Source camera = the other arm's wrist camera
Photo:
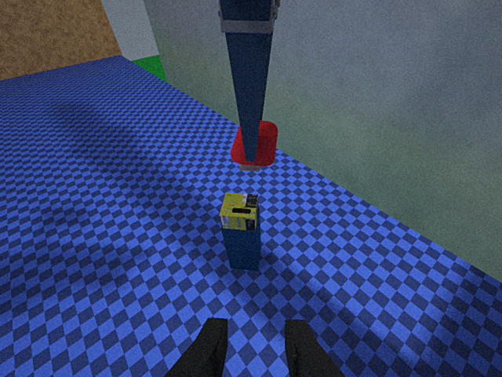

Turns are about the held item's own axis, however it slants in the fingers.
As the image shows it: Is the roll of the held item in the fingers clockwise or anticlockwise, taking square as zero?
anticlockwise
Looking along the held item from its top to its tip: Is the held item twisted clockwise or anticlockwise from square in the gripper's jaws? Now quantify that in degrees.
anticlockwise, 11 deg
